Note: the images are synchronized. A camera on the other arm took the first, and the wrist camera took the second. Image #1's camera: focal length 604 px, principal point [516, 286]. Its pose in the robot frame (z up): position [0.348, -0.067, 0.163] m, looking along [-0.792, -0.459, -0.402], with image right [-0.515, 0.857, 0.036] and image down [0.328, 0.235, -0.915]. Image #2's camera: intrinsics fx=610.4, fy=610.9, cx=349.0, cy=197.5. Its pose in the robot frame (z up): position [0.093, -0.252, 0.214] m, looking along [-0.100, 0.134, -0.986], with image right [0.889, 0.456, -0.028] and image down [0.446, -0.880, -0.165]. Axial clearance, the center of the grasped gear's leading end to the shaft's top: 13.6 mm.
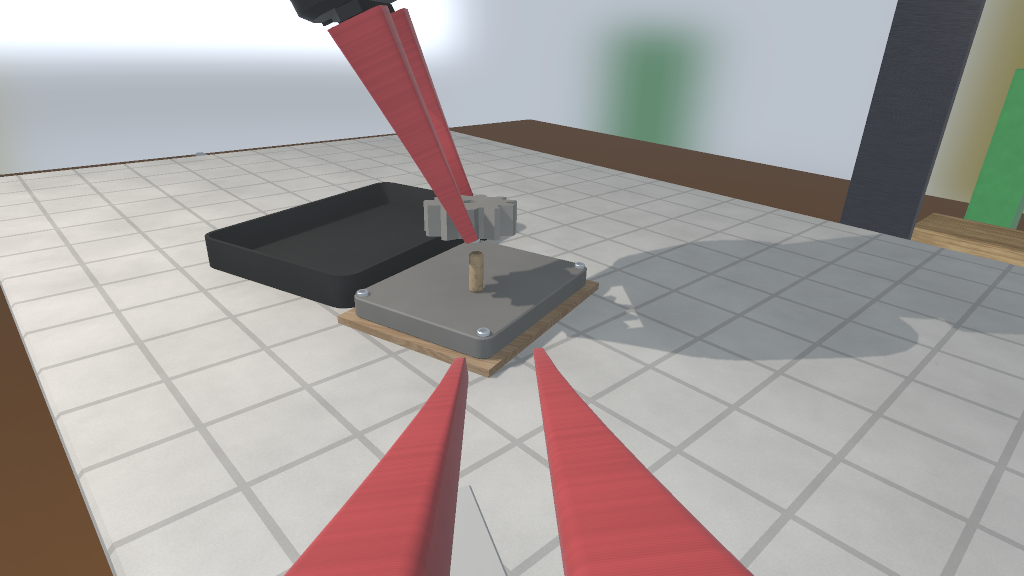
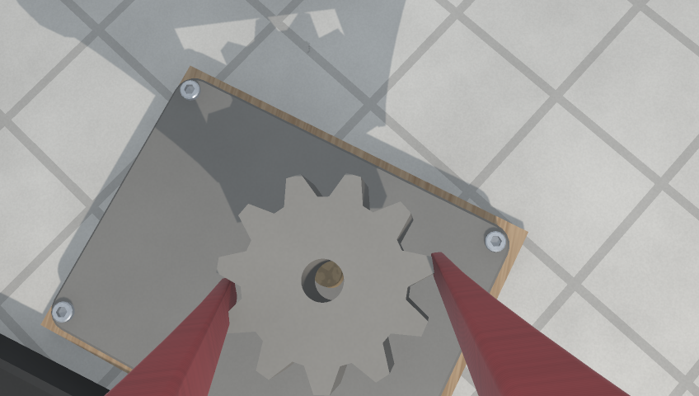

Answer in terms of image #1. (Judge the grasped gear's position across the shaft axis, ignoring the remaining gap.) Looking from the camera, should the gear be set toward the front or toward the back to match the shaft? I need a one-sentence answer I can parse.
It should be set toward the back.
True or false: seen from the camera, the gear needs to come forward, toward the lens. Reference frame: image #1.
False
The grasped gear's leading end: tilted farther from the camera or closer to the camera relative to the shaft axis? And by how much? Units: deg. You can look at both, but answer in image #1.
closer, 6.4°
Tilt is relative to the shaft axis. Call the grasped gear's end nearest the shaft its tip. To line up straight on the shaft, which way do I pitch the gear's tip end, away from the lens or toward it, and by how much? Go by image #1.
Away from the lens, 6.4°
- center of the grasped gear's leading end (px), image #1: [470, 231]
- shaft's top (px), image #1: [476, 252]
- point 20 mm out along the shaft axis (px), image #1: [476, 219]
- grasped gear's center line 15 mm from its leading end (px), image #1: [470, 204]
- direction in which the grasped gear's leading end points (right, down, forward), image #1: [-0.01, 0.95, 0.30]
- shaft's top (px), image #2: [326, 271]
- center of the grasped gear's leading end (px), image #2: [334, 280]
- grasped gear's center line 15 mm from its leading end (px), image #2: [323, 280]
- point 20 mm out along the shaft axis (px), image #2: [321, 268]
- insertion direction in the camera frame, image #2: [0.03, 0.17, 0.99]
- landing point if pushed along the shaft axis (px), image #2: [336, 281]
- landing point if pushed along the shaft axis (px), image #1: [470, 254]
